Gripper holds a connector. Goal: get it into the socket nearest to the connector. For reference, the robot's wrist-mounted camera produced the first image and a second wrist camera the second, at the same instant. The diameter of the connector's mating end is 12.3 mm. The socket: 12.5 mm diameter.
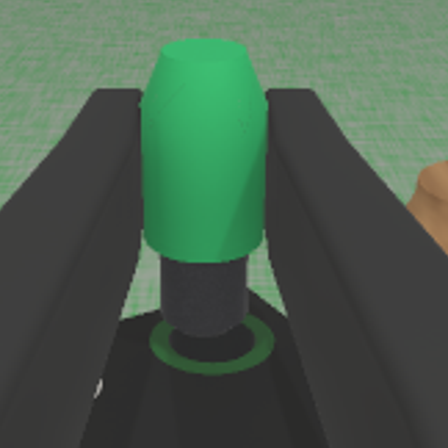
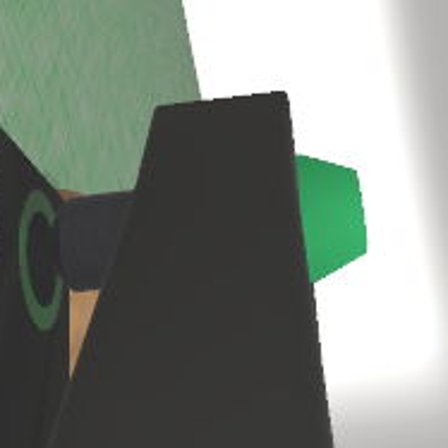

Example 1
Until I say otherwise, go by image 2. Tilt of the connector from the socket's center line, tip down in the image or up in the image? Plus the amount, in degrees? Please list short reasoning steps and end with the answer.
Tip at (61, 245)
30 mm back along its center line: (286, 219)
If it were straight, that would be at (285, 211)
The difference has a component of 7.7 px down in the image
At about 7.84 px/mm, that's 7.7 / 7.84 = 1.0 mm
Its rear end leans asin(1.0 / 30) = 2° that way, so its tip points up in the image
Answer: Up, 2°
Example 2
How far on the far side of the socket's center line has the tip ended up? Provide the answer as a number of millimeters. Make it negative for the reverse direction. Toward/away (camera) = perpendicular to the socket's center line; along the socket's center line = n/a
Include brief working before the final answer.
Image 2: tip at (61, 245), socket at (42, 258)
Image 1: tip at (203, 320), socket at (212, 339)
Let g be the gap along the axis, d the offset away from image 2's camera, and s the offset downward in image 2
s ≈ -1.3 mm
In image 2 it looks 2.5 mm out along the axis: 0.95 g + 0.3 d = 2.5
In image 1 it looks -1.2 mm across the axis (right is positive): 0.66 d + 0.75 s = -1.2
Solving: g = 2.7 mm, d = -0.3 mm
Answer: -0.3
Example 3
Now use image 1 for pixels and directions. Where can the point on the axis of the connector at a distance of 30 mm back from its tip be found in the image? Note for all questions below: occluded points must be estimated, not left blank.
(203, 124)
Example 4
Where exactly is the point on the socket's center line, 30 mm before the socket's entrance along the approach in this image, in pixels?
(213, 141)
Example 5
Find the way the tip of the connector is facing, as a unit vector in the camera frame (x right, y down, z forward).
[0.00, 0.91, 0.41]
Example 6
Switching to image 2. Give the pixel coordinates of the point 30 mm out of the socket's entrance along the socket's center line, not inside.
(266, 224)
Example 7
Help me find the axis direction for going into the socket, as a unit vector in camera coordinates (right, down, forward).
[-0.99, 0.15, 0.00]
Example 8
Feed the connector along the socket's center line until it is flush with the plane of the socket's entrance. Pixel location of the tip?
(40, 248)
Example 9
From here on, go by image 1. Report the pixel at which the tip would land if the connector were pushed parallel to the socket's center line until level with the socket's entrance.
(203, 336)
